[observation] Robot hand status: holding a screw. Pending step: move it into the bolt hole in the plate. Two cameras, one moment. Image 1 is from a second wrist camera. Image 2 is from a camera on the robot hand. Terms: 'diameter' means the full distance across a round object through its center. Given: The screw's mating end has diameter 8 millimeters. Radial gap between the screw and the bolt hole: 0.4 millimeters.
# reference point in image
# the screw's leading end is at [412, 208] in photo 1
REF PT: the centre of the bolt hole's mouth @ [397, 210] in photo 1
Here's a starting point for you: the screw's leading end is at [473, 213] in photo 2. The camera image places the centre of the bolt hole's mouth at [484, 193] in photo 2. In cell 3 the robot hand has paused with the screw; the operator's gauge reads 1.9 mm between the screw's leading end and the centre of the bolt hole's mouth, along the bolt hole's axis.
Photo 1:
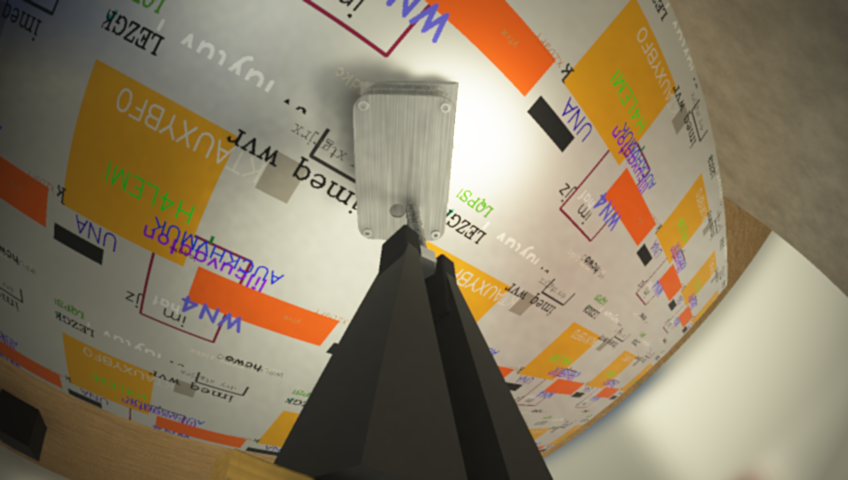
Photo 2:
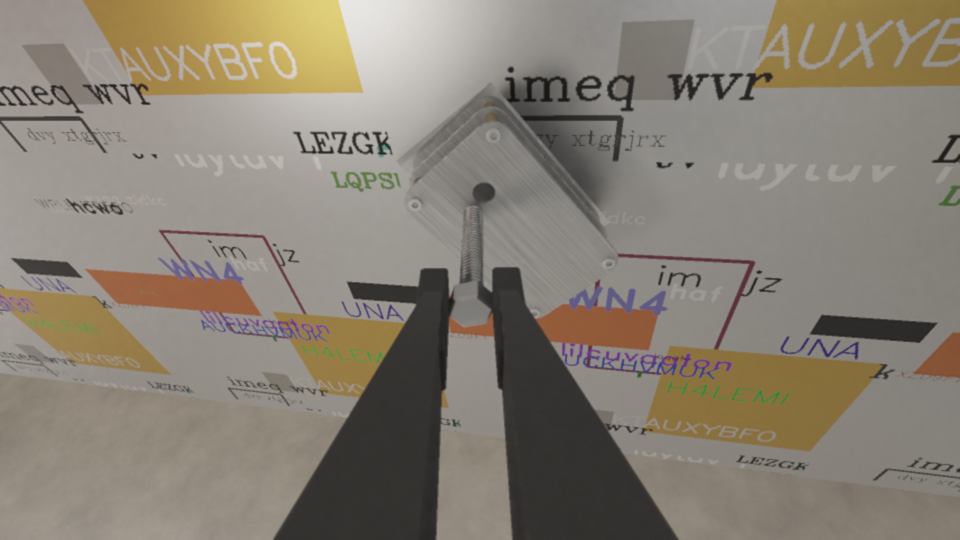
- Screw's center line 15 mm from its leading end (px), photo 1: [414, 221]
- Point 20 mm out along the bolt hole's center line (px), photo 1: [395, 230]
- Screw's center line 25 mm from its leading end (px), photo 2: [472, 252]
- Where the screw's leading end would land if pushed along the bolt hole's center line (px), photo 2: [473, 211]
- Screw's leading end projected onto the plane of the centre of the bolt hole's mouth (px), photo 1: [412, 206]
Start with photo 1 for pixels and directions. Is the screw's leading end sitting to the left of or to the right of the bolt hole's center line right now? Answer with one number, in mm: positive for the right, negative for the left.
8.2
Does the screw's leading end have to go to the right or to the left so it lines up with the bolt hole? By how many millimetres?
8.2 mm left
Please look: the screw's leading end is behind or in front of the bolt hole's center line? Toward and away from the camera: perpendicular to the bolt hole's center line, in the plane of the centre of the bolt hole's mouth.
In front
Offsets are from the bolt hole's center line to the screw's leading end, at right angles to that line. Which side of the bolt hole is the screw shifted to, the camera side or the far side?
The camera side, 3.2 mm.
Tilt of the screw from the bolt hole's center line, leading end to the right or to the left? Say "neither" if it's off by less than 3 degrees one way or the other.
Left
